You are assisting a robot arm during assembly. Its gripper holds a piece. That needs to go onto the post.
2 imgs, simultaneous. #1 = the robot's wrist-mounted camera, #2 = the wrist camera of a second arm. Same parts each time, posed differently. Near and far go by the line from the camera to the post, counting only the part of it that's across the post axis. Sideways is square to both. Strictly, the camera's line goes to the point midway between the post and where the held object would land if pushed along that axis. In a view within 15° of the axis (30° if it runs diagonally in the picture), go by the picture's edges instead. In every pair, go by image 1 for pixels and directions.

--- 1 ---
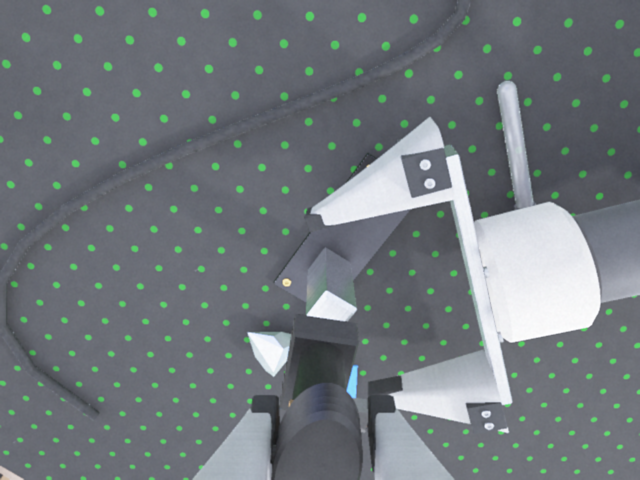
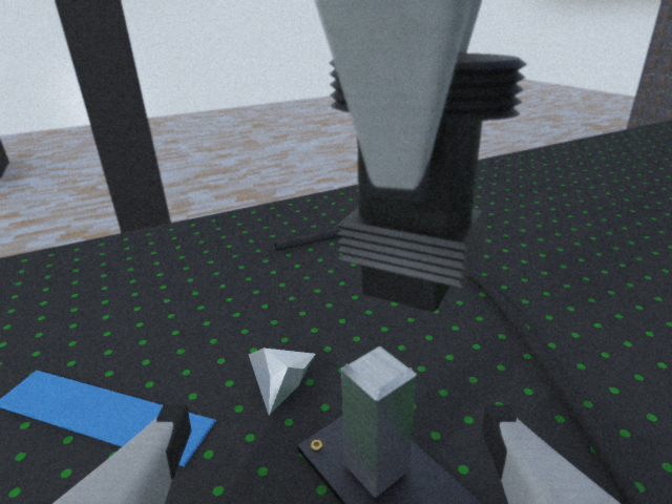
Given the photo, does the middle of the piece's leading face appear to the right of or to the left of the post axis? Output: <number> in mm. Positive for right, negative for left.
-5.6

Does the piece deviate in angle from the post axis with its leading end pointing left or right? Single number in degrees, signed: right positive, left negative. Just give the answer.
0

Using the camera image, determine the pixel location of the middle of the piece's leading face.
[318, 340]

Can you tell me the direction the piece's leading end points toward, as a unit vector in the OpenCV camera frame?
[0.00, -0.40, 0.92]

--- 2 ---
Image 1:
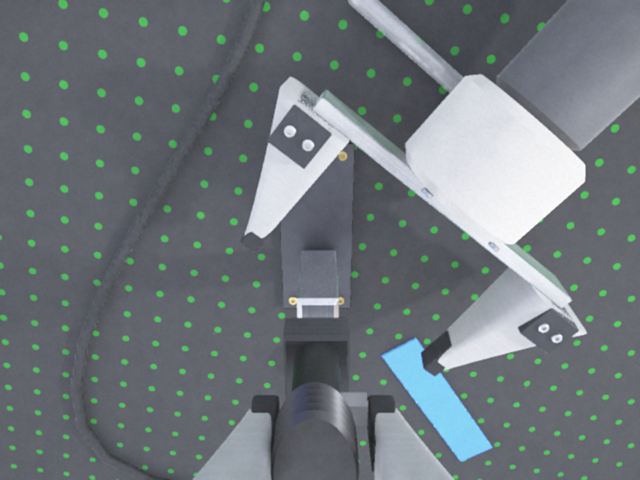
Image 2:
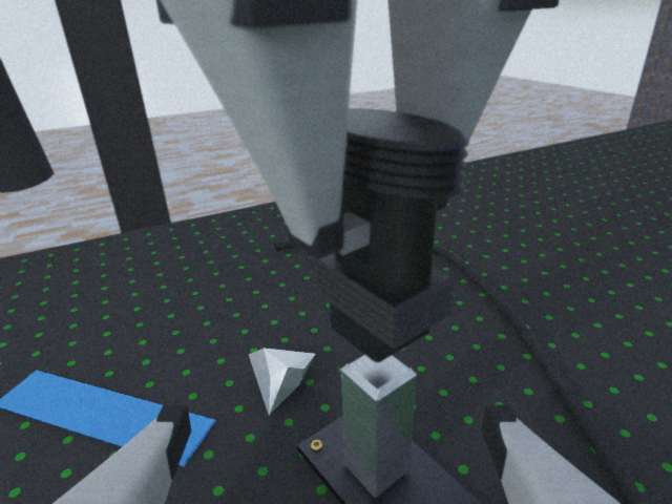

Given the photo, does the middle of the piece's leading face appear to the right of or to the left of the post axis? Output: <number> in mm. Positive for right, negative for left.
0.0

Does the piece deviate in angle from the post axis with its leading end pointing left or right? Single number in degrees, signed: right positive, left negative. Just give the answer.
0

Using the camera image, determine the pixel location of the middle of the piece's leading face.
[317, 340]

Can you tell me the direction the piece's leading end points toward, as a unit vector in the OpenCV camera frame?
[0.00, -0.40, 0.92]

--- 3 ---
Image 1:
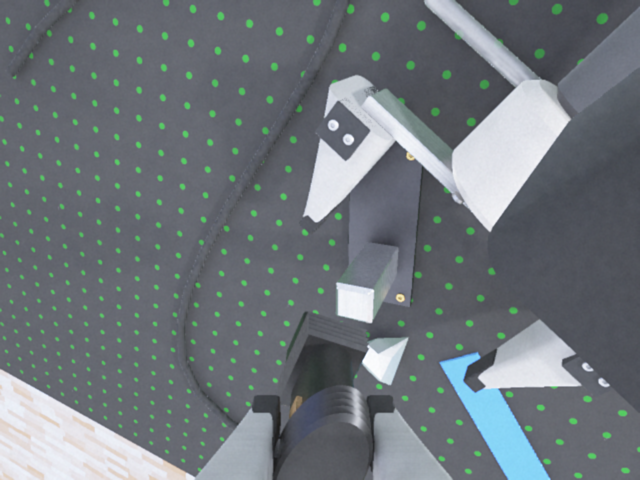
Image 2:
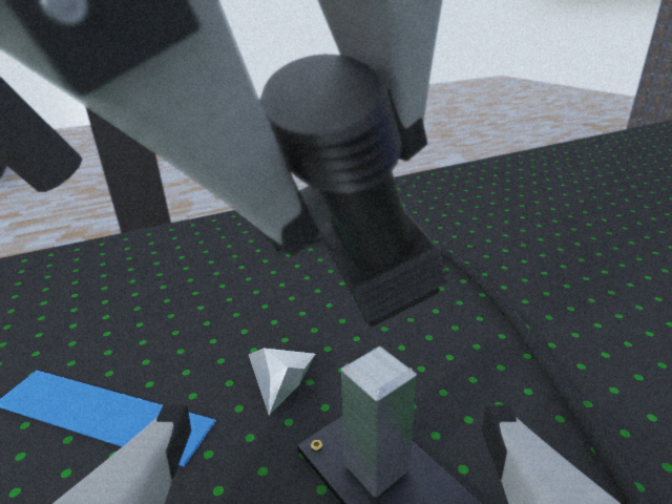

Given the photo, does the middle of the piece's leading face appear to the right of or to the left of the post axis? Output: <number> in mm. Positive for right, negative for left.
-3.1

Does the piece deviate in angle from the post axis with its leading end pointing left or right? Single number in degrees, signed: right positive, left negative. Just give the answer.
-19

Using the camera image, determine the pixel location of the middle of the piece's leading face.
[321, 340]

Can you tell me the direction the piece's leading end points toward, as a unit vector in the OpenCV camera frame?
[0.00, -0.40, 0.92]

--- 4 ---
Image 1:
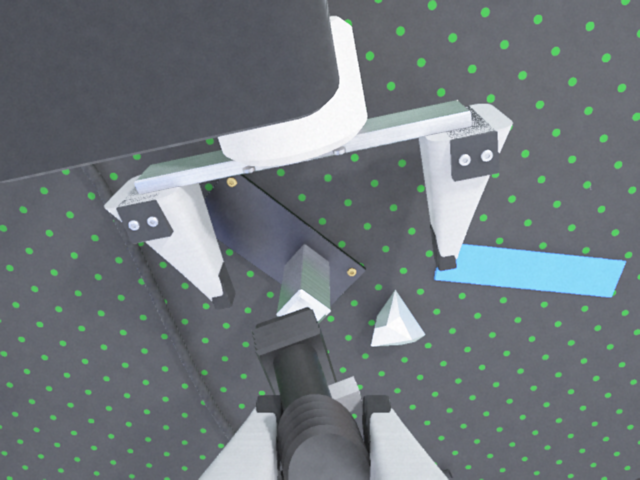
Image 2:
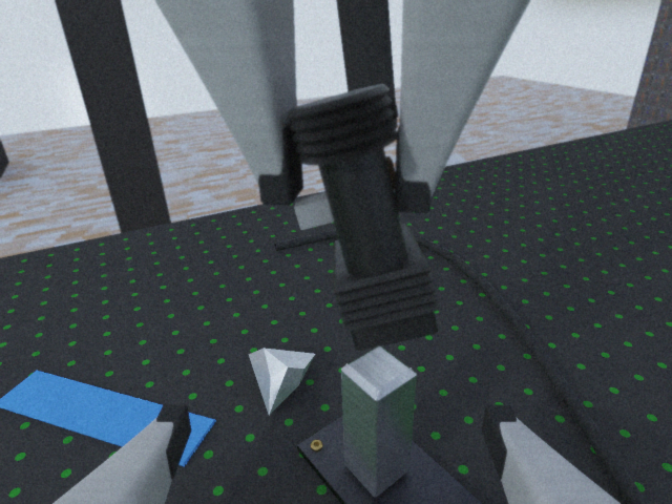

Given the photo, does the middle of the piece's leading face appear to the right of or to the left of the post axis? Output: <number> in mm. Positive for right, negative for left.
-4.9

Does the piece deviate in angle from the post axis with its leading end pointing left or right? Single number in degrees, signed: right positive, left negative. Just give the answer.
-15

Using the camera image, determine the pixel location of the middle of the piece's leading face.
[289, 335]

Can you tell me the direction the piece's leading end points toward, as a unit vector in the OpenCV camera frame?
[-0.25, -0.47, 0.85]
